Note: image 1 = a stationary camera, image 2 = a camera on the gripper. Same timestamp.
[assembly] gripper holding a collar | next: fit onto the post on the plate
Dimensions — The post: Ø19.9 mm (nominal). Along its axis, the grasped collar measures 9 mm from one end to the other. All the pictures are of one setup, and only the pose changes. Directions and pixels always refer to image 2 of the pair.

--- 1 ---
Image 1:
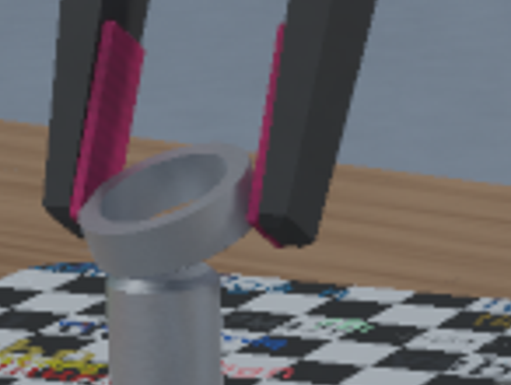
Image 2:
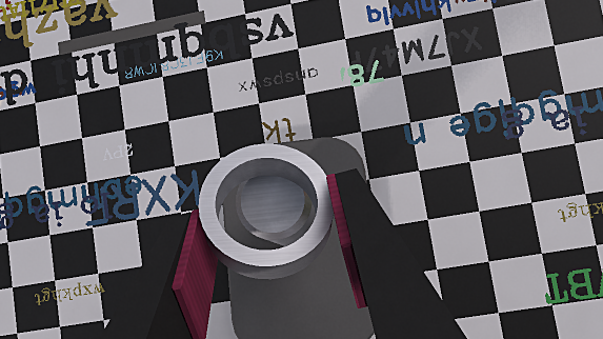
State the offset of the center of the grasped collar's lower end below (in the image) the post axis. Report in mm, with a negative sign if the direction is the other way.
+5.1
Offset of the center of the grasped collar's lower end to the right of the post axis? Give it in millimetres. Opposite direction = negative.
-0.4
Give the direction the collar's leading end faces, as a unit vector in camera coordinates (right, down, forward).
[0.02, 0.42, 0.91]

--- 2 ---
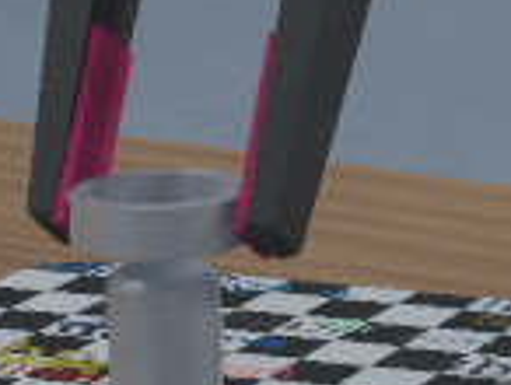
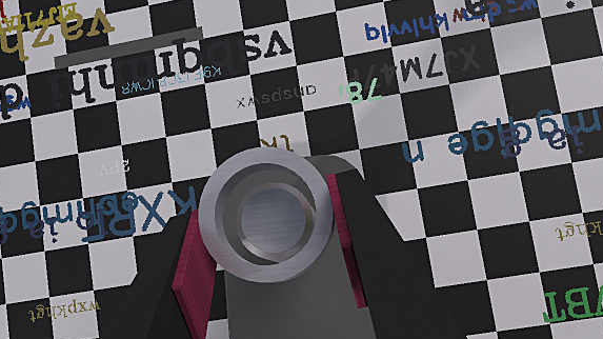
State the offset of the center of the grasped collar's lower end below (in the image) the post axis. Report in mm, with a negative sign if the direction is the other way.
0.0
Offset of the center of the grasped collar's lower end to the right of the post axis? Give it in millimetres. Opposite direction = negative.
0.0
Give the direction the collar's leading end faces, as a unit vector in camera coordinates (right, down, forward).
[0.14, 0.11, 0.98]

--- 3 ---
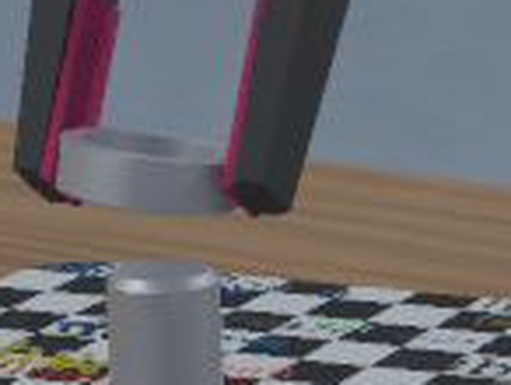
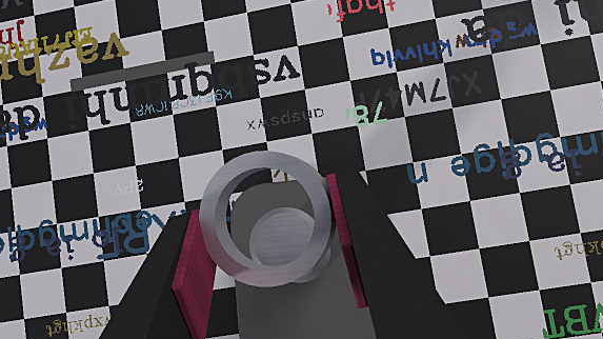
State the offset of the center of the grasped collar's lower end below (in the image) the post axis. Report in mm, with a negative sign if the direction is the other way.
-5.5
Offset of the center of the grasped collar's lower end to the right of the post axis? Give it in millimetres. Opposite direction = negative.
-1.3
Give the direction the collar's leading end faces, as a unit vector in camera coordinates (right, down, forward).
[0.24, -0.04, 0.97]
